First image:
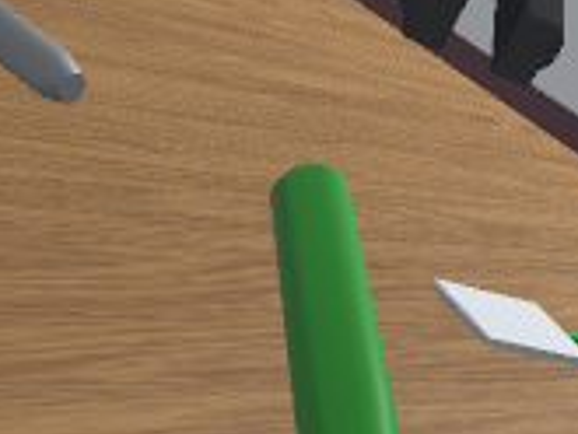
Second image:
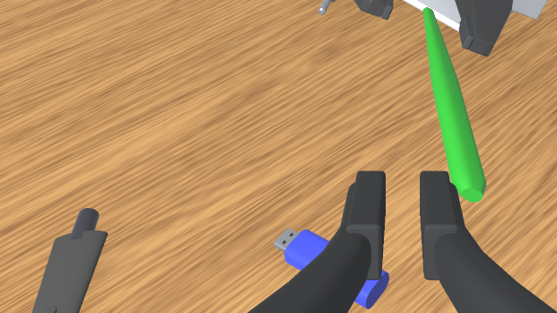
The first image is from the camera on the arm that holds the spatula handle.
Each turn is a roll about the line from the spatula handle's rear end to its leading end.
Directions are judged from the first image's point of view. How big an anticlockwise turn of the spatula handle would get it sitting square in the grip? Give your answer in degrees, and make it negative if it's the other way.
-10
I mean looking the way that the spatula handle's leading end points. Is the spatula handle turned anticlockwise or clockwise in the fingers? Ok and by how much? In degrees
Anticlockwise, 10°
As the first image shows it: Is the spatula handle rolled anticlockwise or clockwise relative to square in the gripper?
Anticlockwise
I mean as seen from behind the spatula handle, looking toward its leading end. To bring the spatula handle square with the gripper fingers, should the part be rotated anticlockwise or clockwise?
Clockwise
